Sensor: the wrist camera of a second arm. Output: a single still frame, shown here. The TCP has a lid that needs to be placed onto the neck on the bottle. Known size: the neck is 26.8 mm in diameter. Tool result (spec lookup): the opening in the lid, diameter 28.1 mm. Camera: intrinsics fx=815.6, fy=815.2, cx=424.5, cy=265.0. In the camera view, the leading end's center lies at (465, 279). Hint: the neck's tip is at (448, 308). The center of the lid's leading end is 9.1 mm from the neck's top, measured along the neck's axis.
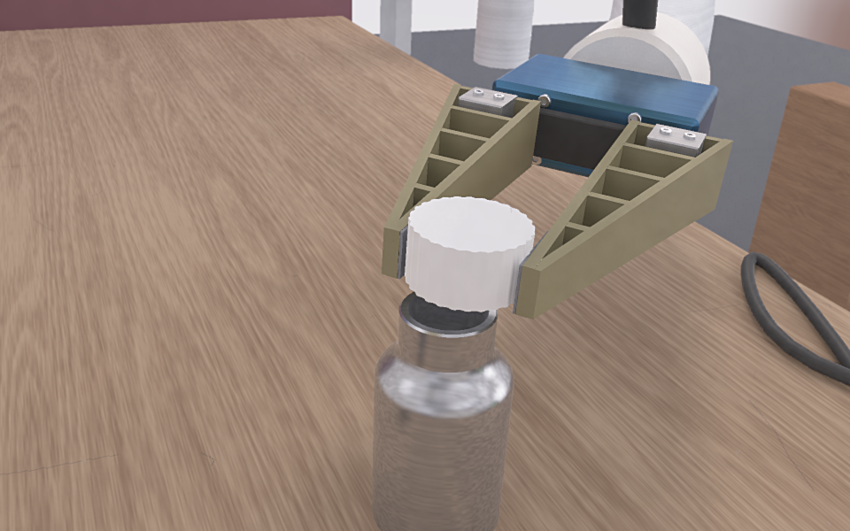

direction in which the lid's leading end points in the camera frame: [-0.07, 0.87, 0.48]
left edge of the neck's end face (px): (401, 305)
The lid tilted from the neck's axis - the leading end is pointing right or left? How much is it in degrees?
left, 2 degrees
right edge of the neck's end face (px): (495, 312)
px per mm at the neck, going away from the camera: 1.9
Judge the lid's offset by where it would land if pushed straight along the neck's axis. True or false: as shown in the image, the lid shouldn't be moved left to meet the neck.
False
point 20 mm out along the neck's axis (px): (452, 242)
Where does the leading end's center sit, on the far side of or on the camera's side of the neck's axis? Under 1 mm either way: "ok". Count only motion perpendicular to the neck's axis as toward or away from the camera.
ok
